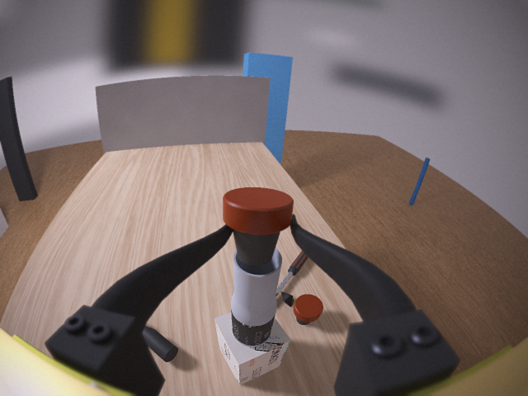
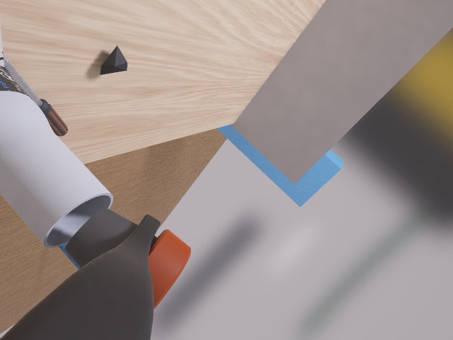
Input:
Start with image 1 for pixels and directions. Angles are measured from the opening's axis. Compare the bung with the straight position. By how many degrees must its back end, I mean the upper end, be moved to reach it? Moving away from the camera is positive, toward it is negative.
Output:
-13°
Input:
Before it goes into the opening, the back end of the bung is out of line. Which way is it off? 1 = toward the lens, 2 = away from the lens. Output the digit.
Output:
2
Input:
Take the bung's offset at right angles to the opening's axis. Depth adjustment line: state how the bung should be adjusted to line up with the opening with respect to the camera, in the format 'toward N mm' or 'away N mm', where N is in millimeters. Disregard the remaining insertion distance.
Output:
away 3.6 mm
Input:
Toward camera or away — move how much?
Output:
3.6 mm away from the camera.
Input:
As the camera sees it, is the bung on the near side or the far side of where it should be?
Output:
the near side
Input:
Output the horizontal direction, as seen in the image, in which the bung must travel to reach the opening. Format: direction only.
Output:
right
